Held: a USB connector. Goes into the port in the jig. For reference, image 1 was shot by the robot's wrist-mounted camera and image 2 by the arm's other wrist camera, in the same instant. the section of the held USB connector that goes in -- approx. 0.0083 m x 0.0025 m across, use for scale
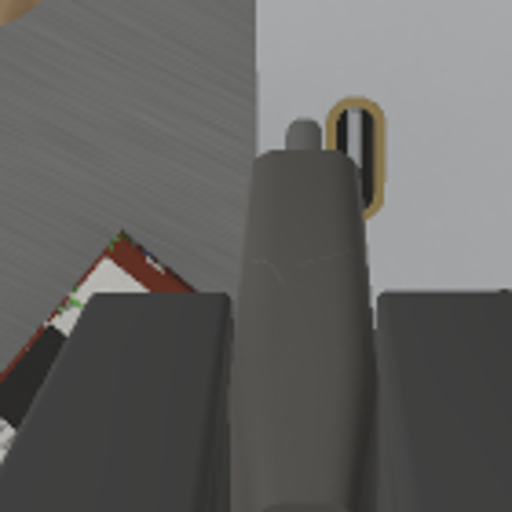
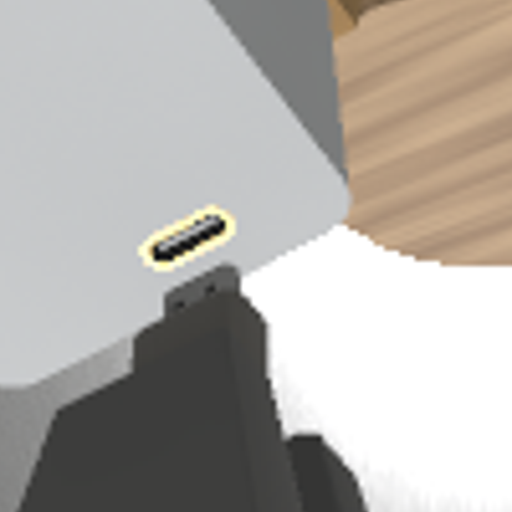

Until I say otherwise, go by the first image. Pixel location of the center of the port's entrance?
(355, 160)
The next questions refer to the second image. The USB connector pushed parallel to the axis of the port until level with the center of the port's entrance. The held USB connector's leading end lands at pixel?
(201, 266)
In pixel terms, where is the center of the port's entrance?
(188, 238)
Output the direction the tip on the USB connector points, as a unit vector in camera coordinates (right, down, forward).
[-0.01, -0.62, 0.78]
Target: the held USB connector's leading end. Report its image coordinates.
(201, 284)
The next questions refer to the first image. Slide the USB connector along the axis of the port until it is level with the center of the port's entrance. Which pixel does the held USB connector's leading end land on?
(304, 148)
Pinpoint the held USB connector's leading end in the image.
(304, 169)
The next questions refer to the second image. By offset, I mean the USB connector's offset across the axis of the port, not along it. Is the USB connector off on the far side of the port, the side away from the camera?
Yes
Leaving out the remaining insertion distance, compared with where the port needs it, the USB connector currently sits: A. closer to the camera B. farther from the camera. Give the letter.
B
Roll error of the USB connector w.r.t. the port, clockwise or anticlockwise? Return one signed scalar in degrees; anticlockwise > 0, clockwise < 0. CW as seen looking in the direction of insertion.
0
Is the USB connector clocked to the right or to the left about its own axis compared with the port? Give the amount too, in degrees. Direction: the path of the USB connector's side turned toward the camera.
0°
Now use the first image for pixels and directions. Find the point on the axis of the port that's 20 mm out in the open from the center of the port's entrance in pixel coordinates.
(365, 358)
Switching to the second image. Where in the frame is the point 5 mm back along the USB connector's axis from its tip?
(200, 317)
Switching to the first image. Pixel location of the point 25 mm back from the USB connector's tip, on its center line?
(304, 455)
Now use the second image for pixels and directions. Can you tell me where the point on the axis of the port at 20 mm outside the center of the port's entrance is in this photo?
(185, 380)
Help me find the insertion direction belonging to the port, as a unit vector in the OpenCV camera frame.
[-0.02, -0.63, 0.77]
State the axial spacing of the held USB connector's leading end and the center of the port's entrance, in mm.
3 mm
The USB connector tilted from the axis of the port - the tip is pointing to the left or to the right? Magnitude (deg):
Right, 1°
